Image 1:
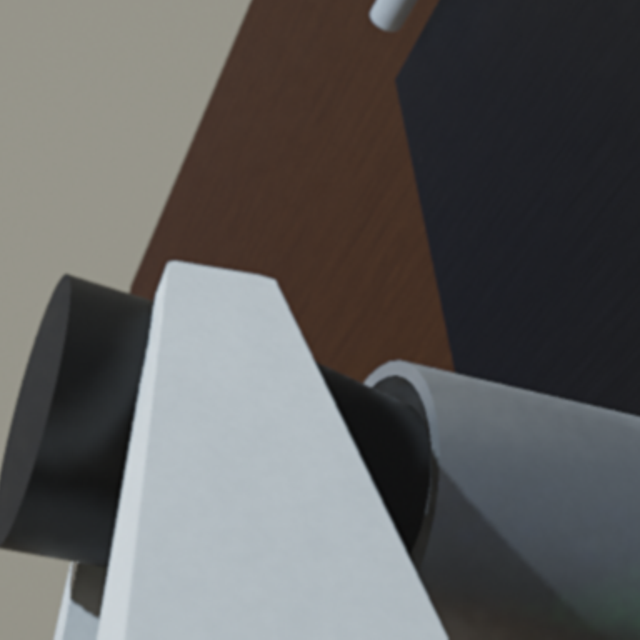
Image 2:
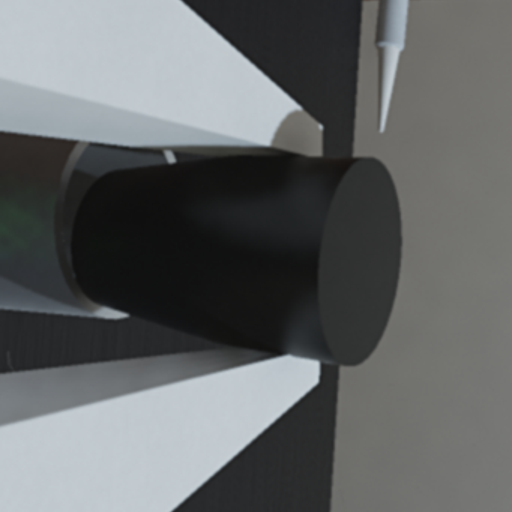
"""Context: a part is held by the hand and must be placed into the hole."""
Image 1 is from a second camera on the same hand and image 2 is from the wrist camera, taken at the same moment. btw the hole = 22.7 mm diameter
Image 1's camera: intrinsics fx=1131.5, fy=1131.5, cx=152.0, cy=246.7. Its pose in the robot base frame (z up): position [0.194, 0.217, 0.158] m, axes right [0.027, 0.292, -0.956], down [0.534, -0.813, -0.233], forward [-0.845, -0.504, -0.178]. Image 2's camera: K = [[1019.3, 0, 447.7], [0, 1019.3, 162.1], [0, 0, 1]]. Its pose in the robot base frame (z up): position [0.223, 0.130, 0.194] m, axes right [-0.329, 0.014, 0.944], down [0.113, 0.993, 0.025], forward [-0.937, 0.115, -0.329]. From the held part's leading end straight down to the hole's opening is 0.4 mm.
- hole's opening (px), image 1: (373, 495)
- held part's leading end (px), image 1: (384, 494)
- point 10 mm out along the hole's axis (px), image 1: (272, 473)
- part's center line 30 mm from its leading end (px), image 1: (64, 415)
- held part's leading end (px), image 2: (116, 237)
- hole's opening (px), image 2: (124, 215)
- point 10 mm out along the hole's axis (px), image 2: (193, 219)
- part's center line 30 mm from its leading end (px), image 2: (339, 258)
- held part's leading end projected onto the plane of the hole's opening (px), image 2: (113, 237)
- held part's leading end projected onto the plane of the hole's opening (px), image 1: (388, 495)

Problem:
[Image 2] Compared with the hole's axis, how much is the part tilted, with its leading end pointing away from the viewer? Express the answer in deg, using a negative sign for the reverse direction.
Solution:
-1

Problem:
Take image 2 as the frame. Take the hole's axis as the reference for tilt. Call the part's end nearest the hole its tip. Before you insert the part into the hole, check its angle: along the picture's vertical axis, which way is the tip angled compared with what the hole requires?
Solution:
Up

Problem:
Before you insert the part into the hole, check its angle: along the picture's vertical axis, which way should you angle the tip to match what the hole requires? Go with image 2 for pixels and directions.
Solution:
Down

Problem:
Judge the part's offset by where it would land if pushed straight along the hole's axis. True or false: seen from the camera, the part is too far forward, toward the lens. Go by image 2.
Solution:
True

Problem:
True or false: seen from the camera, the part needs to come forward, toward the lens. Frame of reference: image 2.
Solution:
False
